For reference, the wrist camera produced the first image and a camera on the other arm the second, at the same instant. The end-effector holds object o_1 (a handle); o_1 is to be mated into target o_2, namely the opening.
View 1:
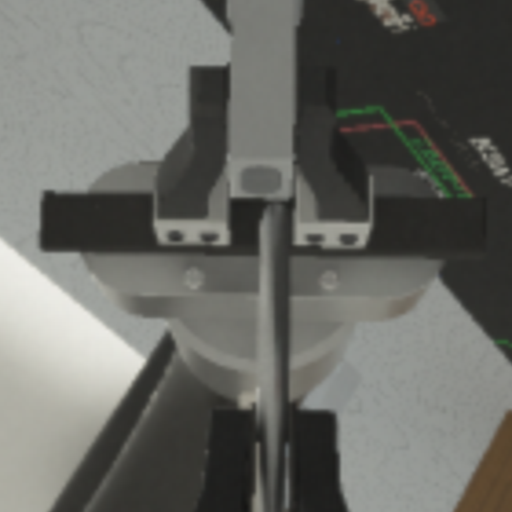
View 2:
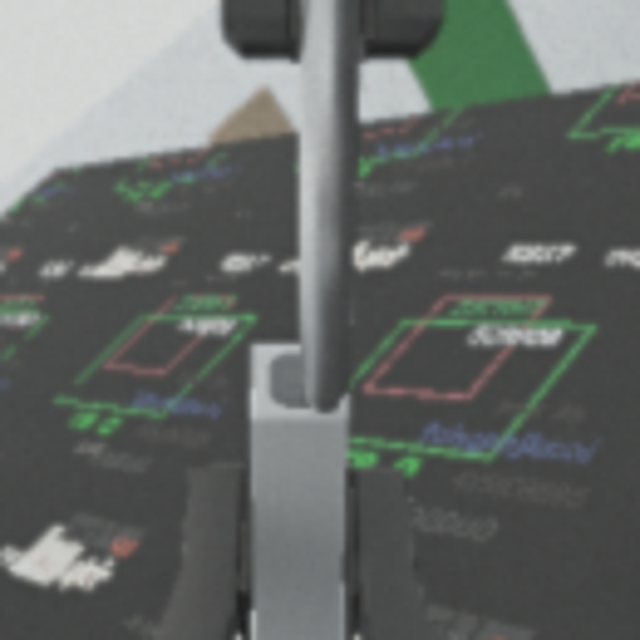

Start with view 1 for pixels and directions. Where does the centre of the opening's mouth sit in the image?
(260, 180)
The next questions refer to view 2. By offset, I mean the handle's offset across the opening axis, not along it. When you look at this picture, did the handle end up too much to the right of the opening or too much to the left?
right
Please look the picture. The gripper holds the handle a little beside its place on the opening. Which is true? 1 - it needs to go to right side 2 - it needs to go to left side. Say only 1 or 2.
2
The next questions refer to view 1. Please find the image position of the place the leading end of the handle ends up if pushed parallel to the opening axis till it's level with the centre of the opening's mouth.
(276, 197)
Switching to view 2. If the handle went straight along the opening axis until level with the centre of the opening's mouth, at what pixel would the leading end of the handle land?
(324, 414)
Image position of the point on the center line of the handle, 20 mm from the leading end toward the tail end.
(327, 234)
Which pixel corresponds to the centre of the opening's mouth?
(299, 379)
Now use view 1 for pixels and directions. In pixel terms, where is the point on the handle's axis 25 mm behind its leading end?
(274, 346)
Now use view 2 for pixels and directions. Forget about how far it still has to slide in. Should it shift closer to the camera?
No
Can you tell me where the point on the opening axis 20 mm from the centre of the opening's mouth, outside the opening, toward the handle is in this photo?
(299, 223)
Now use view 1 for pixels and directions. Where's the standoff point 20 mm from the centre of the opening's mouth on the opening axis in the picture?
(258, 292)
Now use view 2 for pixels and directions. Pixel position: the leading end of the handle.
(324, 397)
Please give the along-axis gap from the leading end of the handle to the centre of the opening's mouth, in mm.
2 mm
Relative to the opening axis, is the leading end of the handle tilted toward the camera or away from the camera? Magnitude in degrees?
0 deg
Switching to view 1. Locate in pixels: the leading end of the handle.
(276, 210)
